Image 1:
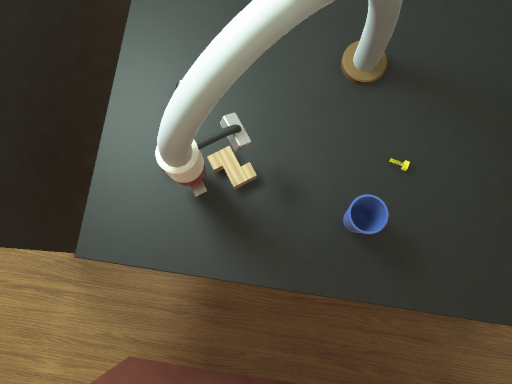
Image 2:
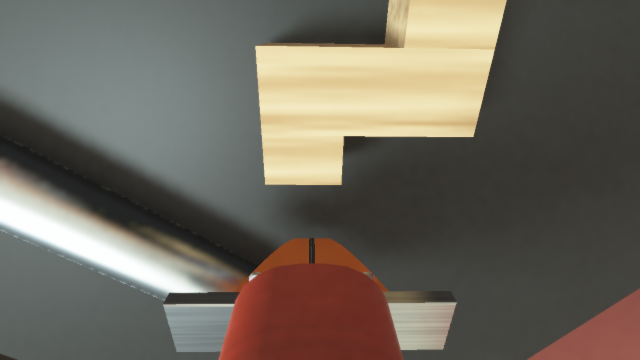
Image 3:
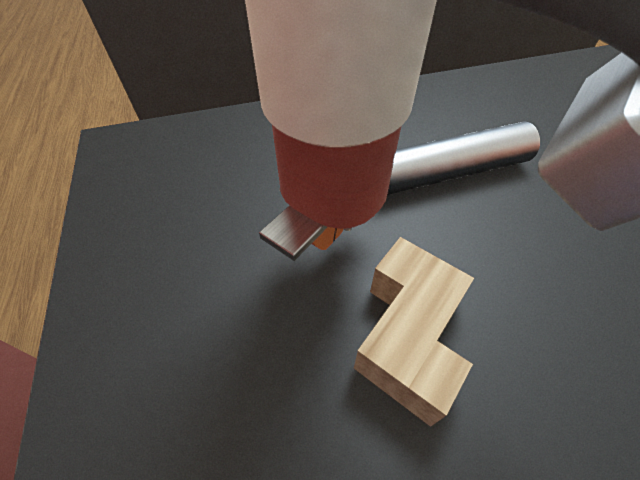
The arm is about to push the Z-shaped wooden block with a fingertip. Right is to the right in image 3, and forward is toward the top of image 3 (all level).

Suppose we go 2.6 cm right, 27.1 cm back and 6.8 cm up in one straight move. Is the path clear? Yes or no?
Yes
